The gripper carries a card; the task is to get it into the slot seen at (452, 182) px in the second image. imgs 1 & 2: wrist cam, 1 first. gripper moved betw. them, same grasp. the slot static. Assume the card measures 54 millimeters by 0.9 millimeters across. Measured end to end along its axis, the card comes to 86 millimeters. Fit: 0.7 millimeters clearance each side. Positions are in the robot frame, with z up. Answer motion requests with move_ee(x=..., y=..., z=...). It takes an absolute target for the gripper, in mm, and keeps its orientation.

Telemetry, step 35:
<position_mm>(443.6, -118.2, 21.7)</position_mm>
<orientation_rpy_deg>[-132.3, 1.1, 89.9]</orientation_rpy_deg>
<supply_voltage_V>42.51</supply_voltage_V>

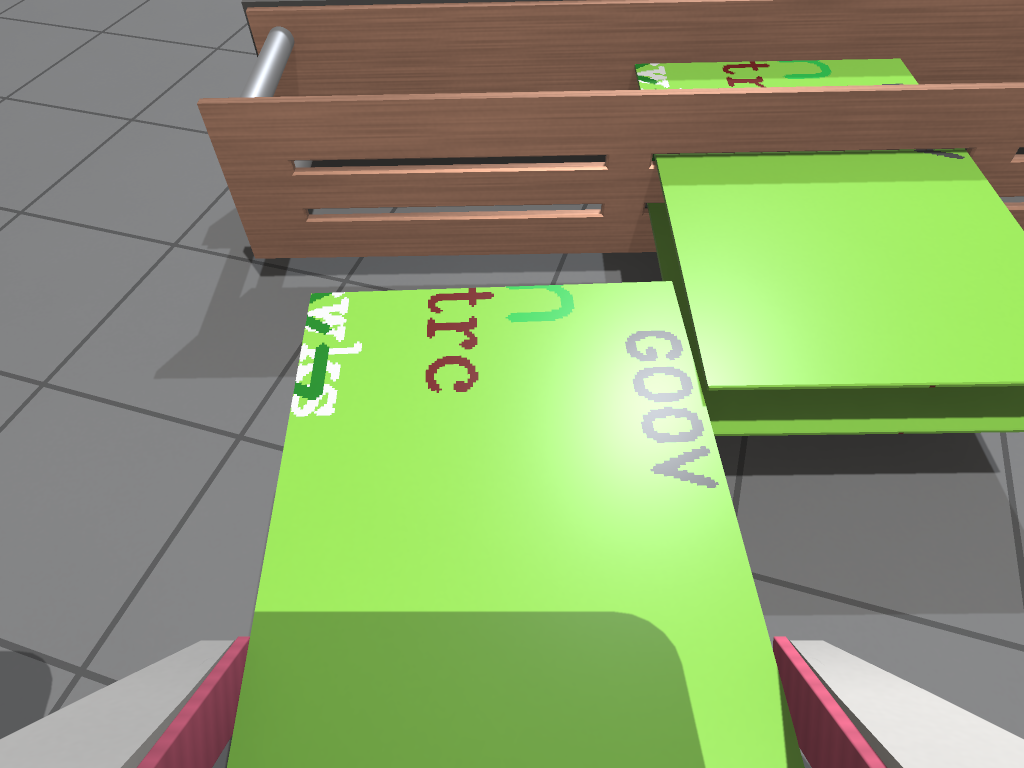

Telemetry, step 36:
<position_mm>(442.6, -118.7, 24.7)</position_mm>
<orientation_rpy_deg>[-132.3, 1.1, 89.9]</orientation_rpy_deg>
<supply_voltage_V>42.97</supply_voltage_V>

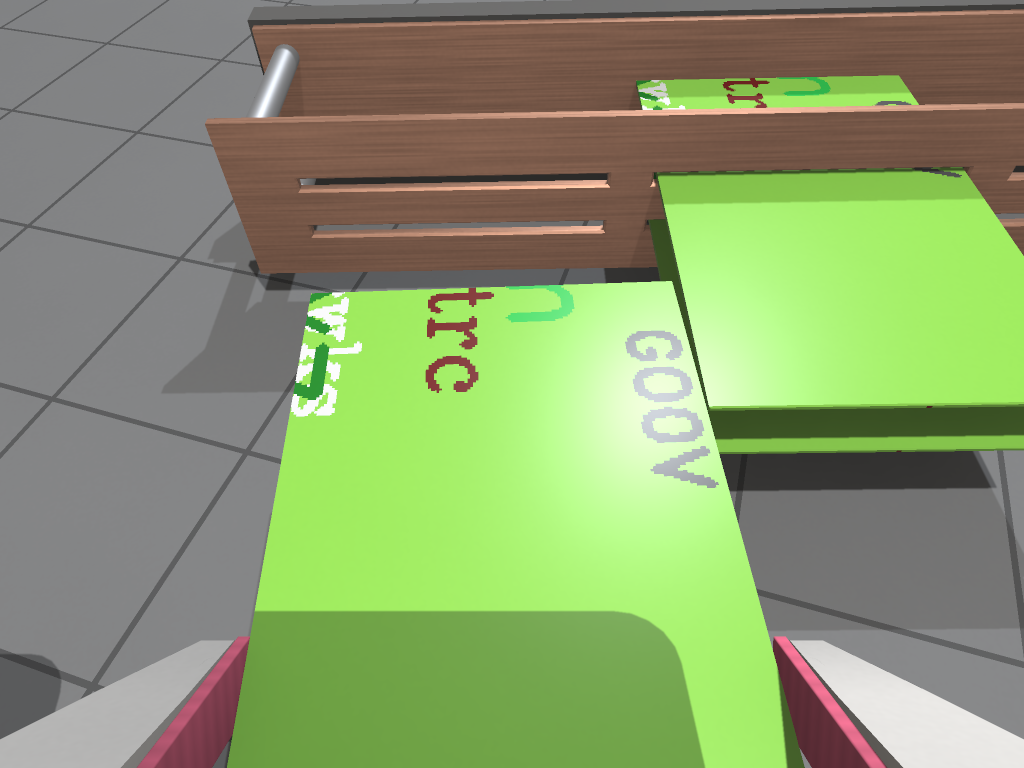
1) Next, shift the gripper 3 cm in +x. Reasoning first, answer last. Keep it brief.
Now at (442.6, -118.7, 24.7)
Move by (30.0, 0.0, 0.0)
x: 442.6 + 30.0 = 472.6
y: -118.7 + 0.0 = -118.7
z: 24.7 + 0.0 = 24.7
Final answer: move_ee(x=472.6, y=-118.7, z=24.7)
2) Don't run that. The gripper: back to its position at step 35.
move_ee(x=443.6, y=-118.2, z=21.7)
